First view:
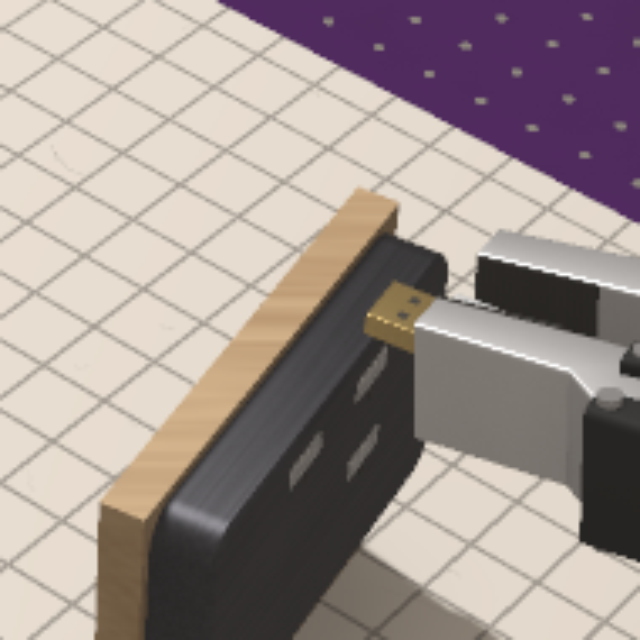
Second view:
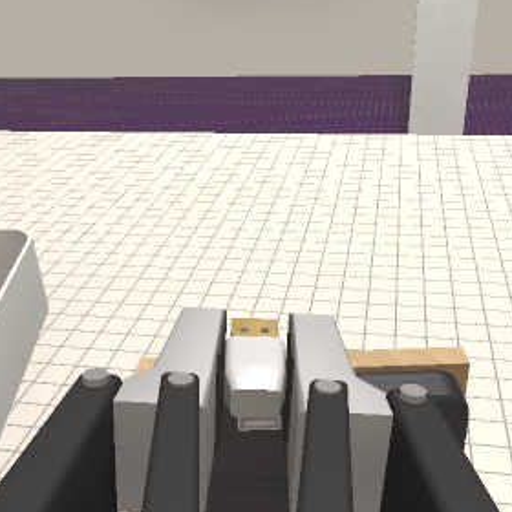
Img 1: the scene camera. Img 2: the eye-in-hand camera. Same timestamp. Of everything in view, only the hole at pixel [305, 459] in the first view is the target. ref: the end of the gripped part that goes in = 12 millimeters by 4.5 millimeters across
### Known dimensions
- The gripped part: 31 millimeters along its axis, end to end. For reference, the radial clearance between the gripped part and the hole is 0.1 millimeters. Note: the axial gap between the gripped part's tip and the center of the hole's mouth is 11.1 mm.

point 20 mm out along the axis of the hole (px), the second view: (259, 469)
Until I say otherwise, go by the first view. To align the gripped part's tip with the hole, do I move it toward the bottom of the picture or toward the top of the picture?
down
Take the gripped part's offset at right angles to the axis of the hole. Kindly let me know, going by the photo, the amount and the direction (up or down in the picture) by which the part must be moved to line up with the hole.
Down, 30.9 mm
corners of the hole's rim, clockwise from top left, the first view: (321, 431), (319, 449), (290, 488), (291, 469)
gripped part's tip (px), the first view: (378, 306)
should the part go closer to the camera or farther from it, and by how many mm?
farther from the camera, 29.1 mm
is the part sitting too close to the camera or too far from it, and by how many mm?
too close to the camera, 29.1 mm
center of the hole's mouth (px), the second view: (259, 422)
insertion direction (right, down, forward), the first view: [-0.90, -0.38, 0.22]
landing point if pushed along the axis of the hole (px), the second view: (254, 303)
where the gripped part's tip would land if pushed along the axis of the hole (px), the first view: (323, 285)
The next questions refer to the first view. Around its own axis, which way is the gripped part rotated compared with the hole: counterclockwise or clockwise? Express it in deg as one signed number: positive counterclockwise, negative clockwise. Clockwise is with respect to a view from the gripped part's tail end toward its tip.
-5.1
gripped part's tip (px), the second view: (254, 325)
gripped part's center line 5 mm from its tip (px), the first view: (403, 316)
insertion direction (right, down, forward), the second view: [0.01, -0.51, 0.86]
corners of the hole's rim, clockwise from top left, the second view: (238, 417), (278, 416), (279, 428), (239, 429)
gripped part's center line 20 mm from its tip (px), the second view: (254, 372)
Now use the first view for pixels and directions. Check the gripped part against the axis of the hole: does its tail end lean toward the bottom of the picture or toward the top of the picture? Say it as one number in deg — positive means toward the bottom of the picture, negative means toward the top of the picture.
0.7
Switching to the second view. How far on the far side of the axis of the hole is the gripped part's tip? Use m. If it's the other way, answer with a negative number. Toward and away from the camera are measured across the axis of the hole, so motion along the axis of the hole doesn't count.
-0.0424
